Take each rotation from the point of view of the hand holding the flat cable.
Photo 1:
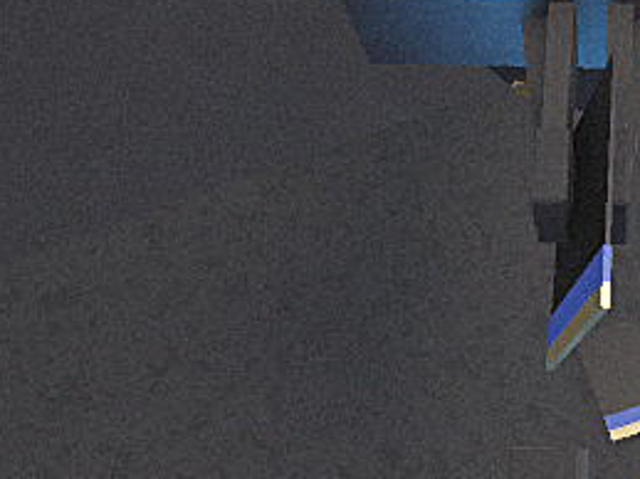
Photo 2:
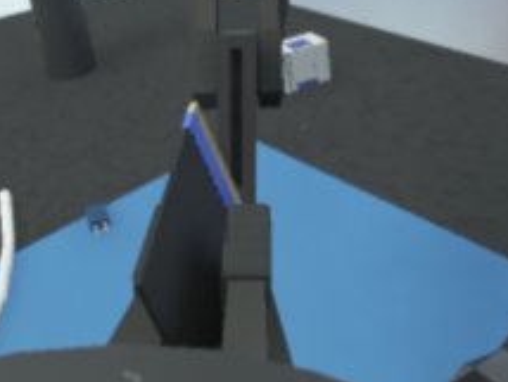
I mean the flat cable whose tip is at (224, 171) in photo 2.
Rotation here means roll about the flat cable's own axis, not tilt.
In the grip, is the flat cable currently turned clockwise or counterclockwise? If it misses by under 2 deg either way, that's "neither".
counterclockwise
